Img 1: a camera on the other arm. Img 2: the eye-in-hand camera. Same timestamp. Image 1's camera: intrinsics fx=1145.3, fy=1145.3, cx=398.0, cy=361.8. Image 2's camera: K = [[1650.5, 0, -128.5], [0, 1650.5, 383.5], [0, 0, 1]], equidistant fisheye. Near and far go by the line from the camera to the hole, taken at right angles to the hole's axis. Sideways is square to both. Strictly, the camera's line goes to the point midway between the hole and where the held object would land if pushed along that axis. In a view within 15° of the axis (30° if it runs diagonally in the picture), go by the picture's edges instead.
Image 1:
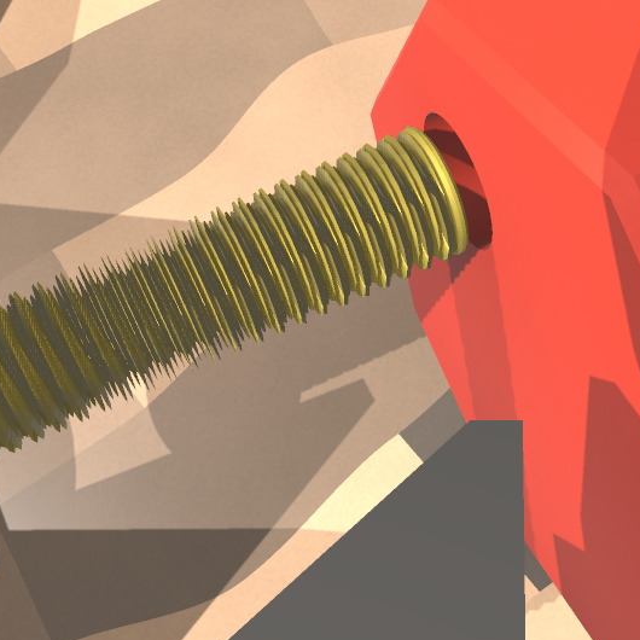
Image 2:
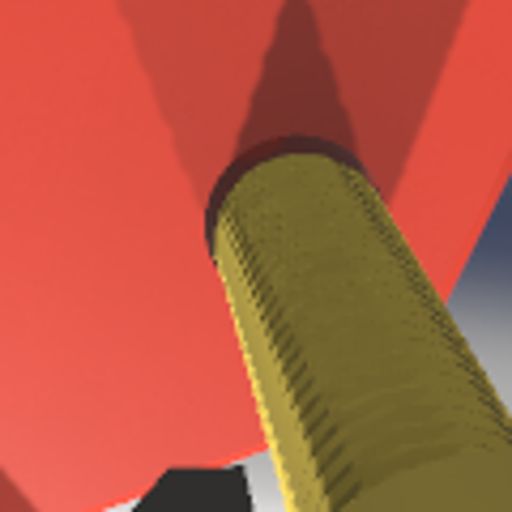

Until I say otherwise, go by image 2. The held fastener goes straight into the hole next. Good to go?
Yes. It's lined up and straight, so push it straight in.
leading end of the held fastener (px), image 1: [438, 189]
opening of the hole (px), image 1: [457, 182]
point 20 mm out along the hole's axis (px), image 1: [297, 251]
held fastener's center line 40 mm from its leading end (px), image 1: [107, 332]
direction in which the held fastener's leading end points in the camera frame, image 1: [0.90, -0.41, 0.18]
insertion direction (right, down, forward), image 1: [0.90, -0.41, 0.18]
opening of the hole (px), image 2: [295, 223]
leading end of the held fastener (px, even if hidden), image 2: [299, 234]
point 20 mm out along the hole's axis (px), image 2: [331, 303]
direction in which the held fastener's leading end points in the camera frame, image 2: [0.09, -0.41, 0.91]
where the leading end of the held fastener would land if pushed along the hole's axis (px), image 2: [295, 225]
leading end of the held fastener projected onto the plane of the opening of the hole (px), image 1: [457, 181]
